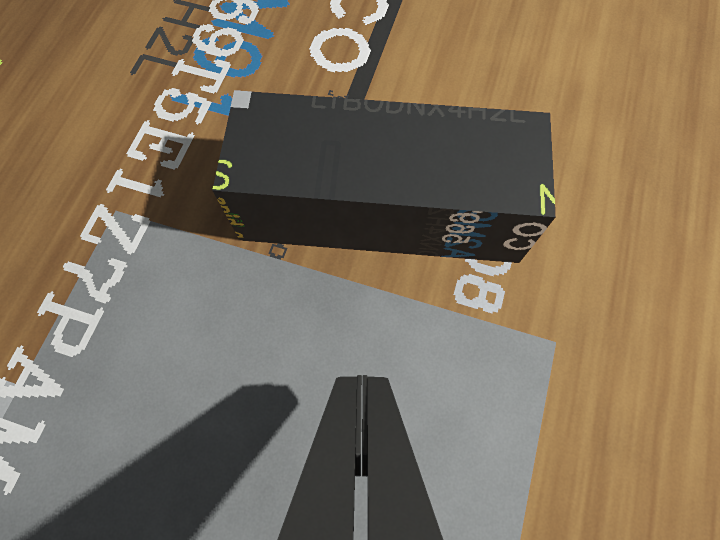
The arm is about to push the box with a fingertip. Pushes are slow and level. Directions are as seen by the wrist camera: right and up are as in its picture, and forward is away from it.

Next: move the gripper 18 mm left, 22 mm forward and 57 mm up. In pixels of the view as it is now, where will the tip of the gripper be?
(298, 171)

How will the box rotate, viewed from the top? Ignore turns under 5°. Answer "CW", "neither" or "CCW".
CW

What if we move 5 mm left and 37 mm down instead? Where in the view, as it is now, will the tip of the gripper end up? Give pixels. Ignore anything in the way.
(341, 533)
